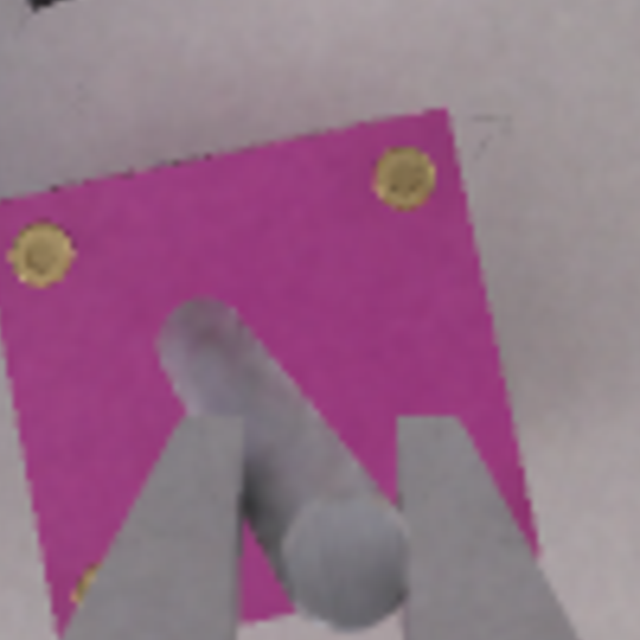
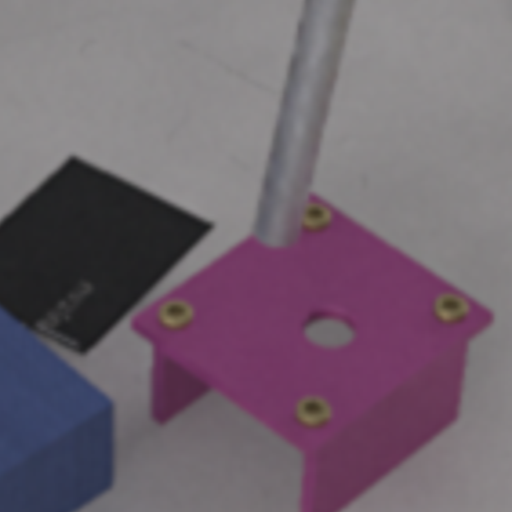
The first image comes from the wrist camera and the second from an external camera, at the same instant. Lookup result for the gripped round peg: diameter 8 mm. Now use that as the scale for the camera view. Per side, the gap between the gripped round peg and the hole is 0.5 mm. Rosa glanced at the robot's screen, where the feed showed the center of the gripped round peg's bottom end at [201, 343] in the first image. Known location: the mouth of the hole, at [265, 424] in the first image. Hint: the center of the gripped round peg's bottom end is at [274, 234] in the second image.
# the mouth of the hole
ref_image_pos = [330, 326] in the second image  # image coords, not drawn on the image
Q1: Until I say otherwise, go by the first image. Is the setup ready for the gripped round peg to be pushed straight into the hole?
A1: Not yet. Swing the gripped round peg's rear end 10° left, pivoting on its leading end. Move the gripped round peg 5.3 mm right and 10.5 mm down in the image. Then slide it straight in.

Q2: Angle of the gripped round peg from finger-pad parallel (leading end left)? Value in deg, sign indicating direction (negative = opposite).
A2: 10

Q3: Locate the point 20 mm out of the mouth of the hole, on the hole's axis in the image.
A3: [260, 476]

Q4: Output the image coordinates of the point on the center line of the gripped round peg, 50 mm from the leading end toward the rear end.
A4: [290, 475]

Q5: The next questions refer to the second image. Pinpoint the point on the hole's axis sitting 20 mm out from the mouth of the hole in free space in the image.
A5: [337, 242]

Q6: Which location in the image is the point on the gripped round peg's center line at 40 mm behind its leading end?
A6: [320, 39]

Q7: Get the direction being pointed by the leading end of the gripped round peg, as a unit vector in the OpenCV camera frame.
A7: [-0.17, 0.73, 0.66]

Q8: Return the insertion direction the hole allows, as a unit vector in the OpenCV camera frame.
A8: [-0.04, 0.67, 0.74]

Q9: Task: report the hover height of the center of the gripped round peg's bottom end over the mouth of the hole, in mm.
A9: 16.1 mm

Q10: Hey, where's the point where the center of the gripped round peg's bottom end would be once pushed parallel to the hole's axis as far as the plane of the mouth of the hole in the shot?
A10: [270, 302]

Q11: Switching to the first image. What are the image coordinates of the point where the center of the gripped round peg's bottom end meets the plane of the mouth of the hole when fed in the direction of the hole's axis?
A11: [210, 311]
